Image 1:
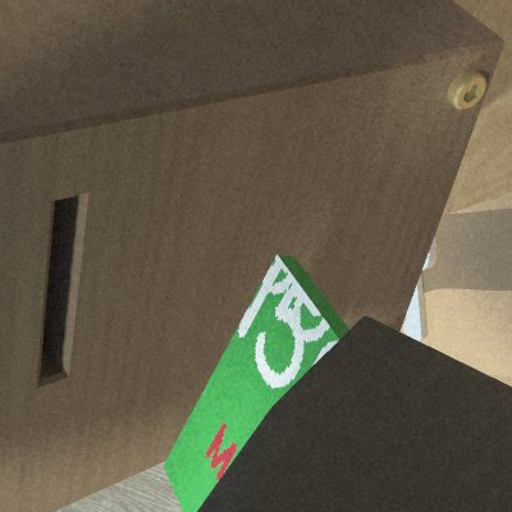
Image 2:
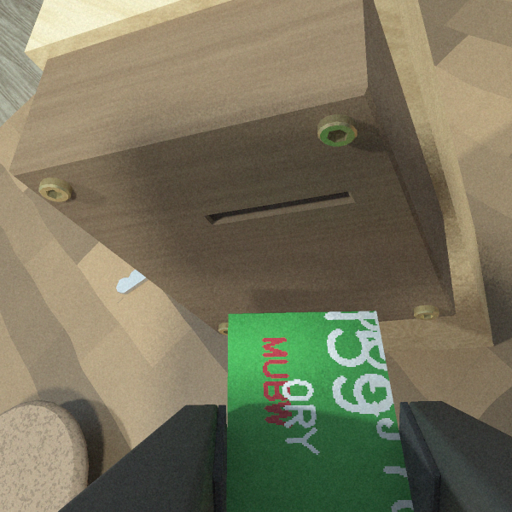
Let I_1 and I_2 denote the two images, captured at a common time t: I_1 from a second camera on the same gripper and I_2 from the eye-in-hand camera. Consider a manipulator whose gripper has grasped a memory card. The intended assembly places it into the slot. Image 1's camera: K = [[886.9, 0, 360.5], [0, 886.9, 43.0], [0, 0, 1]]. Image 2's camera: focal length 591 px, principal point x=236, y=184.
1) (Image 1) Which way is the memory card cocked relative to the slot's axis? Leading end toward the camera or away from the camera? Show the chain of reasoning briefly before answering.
Leading end at x=227, y=361
10 mm back along its center line: x=272, y=440
If it were straight, that would be at x=282, y=446
The difference has a component of 9.5 px toward the camera
At about 5.17 px/mm, that's 9.5 / 5.17 = 1.8 mm
Its back end leans asin(1.8 / 10) = 10° that way, so its leading end points away from the camera
Answer: away
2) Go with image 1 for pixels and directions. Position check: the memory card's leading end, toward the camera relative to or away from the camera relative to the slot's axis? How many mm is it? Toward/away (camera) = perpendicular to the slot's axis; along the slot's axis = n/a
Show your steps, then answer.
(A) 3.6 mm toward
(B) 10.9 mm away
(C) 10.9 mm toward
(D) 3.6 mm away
Image 1: leading end at x=227, y=361, slot at x=60, y=296
Image 2: leading end at x=301, y=314, slot at x=276, y=209
Let g be the gap along the axis, d the offset away from image 1's camera, and s the offset to the right in image 1
s ≈ 9.9 mm
In image 1 it looks 13.0 mm out along the axis: 0.78 g + 0.62 d - 0.04 s = 13.0
In image 2 it looks 4.9 mm across the axis (right is positive): -0.68 d + 0.74 s = 4.9
Solving: g = 14.3 mm, d = 3.6 mm
Answer: D
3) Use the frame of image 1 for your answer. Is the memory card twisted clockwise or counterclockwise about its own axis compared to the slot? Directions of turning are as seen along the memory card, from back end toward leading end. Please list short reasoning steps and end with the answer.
Across its leading end, its midline runs from x=172, y=463 to x=285, y=254
Matched to the slot, that would run from x=215, y=455 to x=240, y=256
So it's rolled about 22° clockwise
Answer: clockwise
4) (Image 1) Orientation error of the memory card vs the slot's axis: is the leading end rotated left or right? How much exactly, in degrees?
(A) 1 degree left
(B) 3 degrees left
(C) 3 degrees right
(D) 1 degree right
C
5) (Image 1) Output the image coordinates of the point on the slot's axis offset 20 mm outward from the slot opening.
x=147, y=463
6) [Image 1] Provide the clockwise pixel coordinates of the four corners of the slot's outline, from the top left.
x=56, y=204, x=83, y=197, x=64, y=375, x=41, y=383
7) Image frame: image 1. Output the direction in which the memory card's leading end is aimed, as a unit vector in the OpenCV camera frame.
[-0.50, -0.40, 0.77]
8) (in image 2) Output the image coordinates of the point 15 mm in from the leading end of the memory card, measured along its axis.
x=309, y=405
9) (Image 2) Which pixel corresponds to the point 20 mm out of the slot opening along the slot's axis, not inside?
x=271, y=327
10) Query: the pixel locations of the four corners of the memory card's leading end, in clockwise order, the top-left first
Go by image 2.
x=228, y=313, x=376, y=310, x=374, y=316, x=228, y=319
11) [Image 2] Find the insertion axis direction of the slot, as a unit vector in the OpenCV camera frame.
[0.08, -0.84, 0.54]
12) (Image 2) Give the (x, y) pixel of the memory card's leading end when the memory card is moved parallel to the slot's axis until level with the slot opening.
x=303, y=237
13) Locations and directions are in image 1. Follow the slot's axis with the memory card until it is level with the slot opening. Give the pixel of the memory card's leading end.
x=161, y=259
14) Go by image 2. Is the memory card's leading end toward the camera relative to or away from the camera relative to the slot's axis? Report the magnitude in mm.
9.5 mm away
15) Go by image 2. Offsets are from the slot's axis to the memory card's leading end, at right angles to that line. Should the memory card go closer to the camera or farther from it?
Closer
